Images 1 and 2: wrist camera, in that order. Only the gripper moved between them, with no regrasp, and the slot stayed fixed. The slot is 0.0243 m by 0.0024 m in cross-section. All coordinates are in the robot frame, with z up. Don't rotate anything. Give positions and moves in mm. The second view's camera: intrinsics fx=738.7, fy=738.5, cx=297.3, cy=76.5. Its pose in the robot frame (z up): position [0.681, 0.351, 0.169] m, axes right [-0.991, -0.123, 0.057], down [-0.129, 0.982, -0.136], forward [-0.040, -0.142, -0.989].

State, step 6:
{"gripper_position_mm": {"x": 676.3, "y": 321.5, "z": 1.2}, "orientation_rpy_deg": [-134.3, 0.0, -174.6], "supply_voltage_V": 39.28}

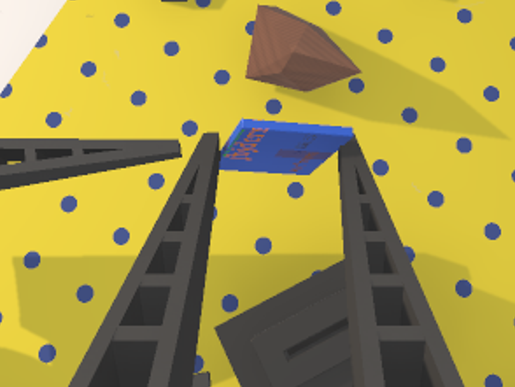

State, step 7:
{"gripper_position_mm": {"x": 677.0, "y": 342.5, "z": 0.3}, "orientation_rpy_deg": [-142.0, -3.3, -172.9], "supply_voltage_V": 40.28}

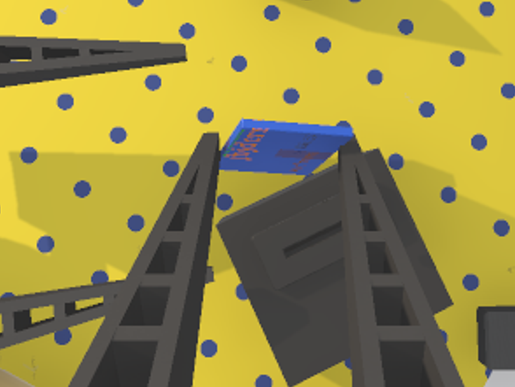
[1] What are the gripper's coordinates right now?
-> {"x": 677.0, "y": 342.5, "z": 0.3}

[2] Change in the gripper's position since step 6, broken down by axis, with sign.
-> {"x": 0.7, "y": 21.0, "z": -0.9}
